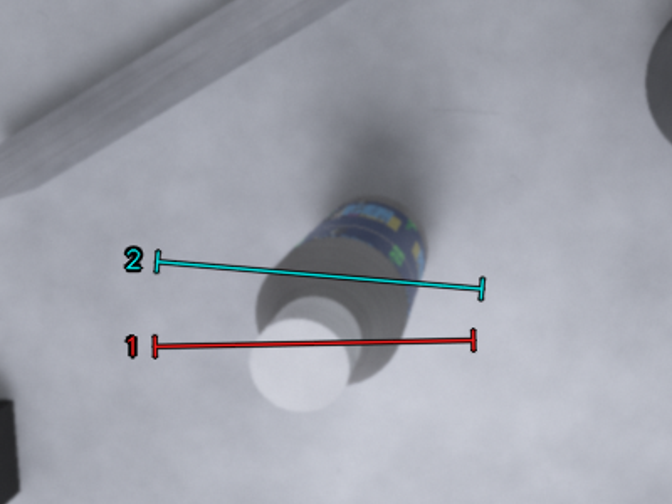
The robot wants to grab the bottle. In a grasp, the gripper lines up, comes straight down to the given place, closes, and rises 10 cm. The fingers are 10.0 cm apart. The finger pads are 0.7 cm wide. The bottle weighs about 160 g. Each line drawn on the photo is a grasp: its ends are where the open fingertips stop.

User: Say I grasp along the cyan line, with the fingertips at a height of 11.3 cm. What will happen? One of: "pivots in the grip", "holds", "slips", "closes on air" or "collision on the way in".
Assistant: slips
